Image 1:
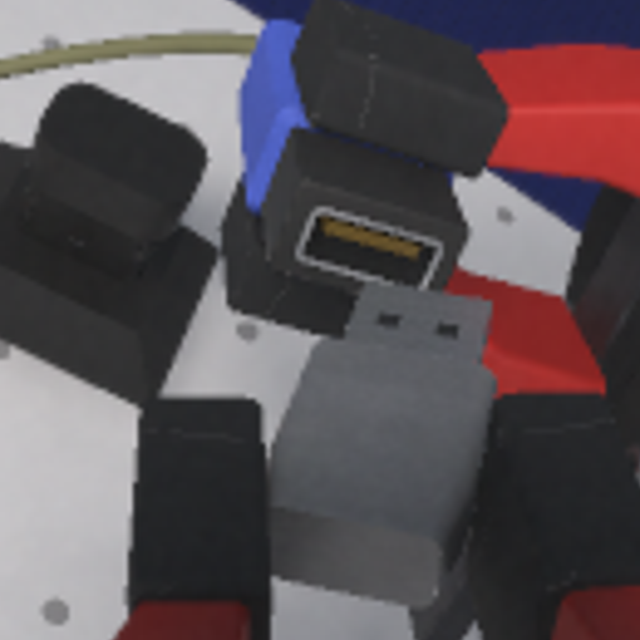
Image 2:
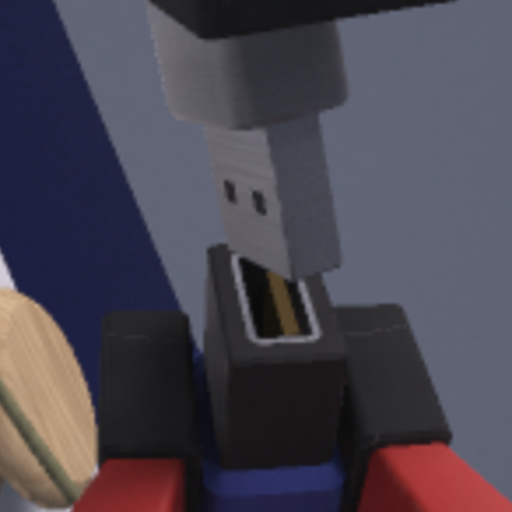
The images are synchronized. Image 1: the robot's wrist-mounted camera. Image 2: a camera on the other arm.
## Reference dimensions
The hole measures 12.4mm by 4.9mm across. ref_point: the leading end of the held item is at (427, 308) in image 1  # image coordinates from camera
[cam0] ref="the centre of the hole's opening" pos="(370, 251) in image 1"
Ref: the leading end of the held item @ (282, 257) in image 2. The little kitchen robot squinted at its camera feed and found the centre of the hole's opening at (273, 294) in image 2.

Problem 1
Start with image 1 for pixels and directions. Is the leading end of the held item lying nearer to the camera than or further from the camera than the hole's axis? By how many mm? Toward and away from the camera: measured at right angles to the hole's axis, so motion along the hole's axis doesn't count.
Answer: further, 3.4 mm
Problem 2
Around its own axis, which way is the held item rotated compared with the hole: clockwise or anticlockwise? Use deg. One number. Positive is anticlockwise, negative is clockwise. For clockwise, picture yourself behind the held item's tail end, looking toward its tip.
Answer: 18
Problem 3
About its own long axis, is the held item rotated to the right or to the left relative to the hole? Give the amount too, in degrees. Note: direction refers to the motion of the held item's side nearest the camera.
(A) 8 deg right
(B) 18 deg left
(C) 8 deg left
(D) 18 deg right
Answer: B
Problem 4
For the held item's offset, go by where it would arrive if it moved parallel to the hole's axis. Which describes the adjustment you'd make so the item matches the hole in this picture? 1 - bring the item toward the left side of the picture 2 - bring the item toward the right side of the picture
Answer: 1
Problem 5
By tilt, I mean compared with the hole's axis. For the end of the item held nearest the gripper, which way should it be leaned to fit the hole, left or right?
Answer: right
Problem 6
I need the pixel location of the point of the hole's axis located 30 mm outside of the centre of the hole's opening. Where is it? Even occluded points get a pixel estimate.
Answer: (418, 444)
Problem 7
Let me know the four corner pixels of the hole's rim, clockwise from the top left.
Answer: (318, 211), (438, 246), (419, 288), (300, 255)
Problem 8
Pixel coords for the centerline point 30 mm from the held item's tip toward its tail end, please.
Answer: (353, 543)
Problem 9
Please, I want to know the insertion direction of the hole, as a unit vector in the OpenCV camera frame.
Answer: [-0.04, -0.45, 0.89]
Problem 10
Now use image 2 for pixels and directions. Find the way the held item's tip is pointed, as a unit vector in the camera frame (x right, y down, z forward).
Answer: [0.20, 0.96, 0.20]
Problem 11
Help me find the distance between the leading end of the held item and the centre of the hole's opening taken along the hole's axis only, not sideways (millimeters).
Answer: 7.2 mm
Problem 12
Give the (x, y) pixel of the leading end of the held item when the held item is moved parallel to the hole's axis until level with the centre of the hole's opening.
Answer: (276, 329)
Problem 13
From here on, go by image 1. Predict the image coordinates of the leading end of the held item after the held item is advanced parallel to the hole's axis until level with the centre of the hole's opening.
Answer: (414, 269)
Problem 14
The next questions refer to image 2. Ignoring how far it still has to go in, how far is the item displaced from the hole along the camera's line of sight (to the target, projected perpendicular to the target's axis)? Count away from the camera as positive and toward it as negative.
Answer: -5.0 mm
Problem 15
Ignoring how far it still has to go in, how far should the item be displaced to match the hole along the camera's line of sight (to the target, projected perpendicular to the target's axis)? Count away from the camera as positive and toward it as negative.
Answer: +5.0 mm
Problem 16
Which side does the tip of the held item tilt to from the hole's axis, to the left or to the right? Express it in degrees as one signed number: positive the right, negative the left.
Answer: 14
